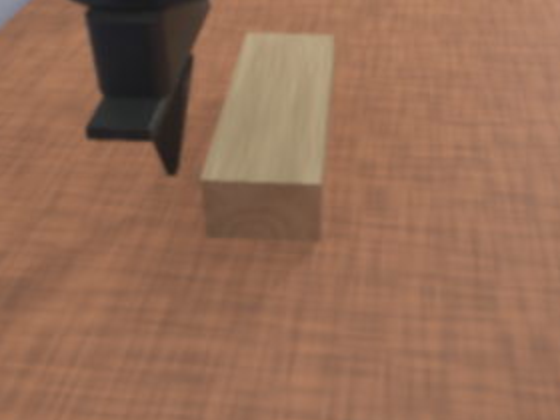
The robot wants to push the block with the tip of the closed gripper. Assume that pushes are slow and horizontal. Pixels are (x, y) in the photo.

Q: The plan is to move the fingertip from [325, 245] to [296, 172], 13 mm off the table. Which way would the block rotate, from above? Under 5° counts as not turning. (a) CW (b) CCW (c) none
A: c
